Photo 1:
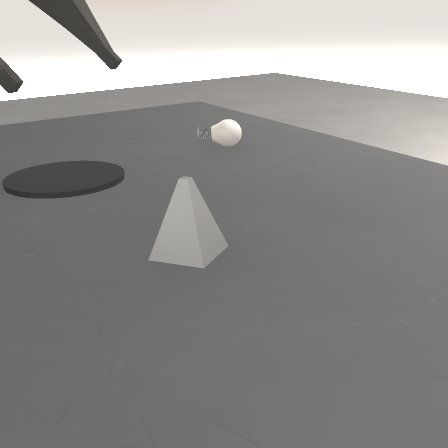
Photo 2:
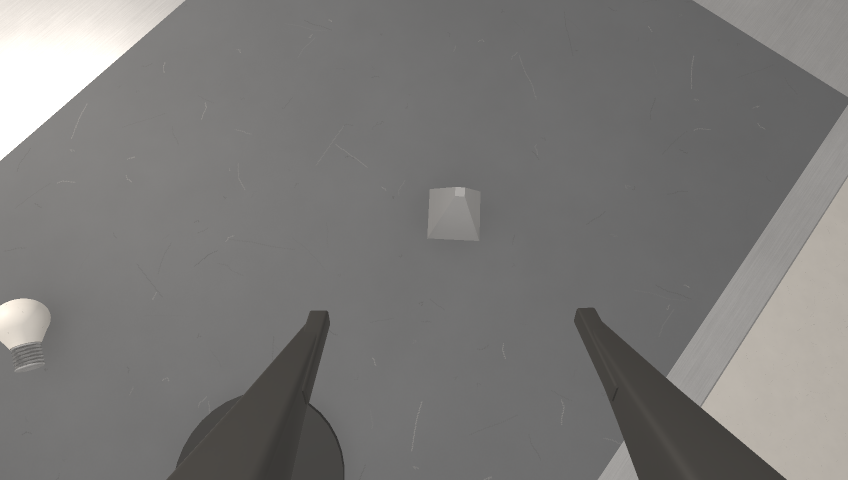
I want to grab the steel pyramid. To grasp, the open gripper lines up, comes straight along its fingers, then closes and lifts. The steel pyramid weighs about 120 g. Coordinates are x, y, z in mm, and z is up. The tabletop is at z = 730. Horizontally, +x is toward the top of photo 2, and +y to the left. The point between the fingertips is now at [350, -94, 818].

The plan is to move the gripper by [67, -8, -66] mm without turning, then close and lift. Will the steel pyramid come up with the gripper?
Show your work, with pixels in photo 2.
Open fingertips: [377, 196] and [534, 195]
Their height above the table: 22 mm
Way in: clear.
The fingers overlap it by 14 mm from their tips.
Width at the pads: 16 mm
Once gripped, the pads press on it about 20° from head-on.
Weight: about 120 g
Center of mass: [455, 208]
The pads can hold that.
Answer: Yes.
